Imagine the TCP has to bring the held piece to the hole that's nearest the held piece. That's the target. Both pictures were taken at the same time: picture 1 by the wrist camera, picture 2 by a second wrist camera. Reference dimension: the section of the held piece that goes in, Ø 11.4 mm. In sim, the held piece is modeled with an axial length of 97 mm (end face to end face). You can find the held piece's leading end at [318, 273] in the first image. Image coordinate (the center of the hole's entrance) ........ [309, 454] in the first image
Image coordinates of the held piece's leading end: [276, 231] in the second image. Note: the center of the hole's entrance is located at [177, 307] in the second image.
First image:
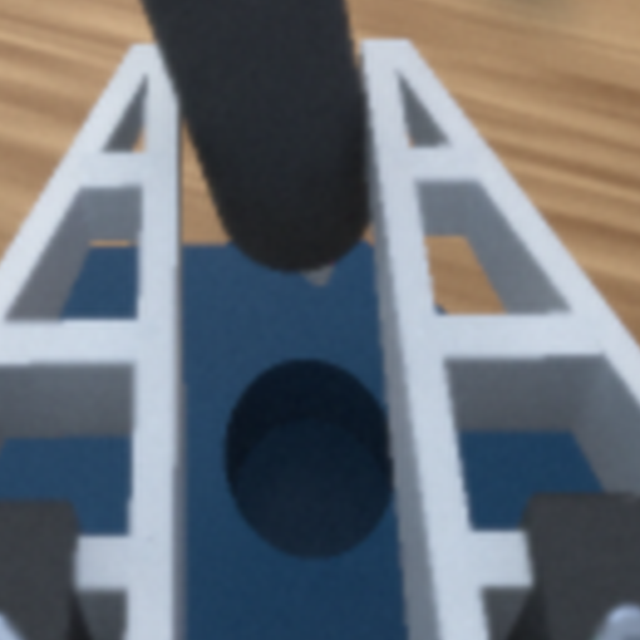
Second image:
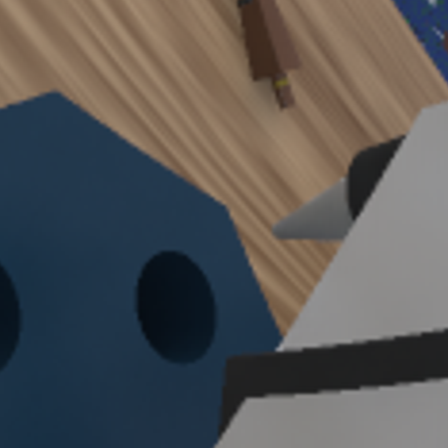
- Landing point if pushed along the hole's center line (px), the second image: [195, 246]
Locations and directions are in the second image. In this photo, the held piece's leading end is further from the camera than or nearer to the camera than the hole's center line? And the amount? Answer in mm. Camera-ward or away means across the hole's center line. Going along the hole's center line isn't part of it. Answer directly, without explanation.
Further, 6.9 mm
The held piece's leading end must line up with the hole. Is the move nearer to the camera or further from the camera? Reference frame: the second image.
Nearer
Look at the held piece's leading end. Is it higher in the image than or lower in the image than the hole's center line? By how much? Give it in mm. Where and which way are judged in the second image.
Higher, 9.0 mm
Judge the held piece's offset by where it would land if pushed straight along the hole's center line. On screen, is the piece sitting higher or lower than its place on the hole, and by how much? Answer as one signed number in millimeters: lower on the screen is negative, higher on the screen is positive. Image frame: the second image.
+9.0 mm
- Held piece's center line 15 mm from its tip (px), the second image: [355, 209]
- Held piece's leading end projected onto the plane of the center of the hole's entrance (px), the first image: [320, 335]
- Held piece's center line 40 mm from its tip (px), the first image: [265, 75]
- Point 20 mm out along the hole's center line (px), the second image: [283, 292]
